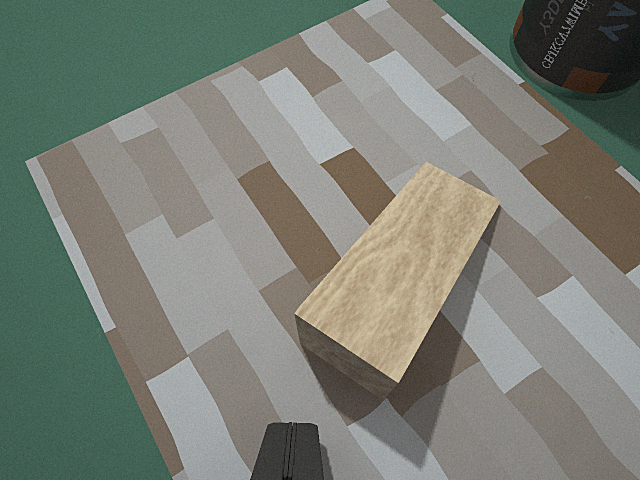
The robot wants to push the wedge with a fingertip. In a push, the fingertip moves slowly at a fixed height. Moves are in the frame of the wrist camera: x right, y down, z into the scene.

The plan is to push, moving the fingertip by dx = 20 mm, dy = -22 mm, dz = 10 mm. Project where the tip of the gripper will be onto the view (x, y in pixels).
(351, 353)

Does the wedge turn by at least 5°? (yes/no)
no
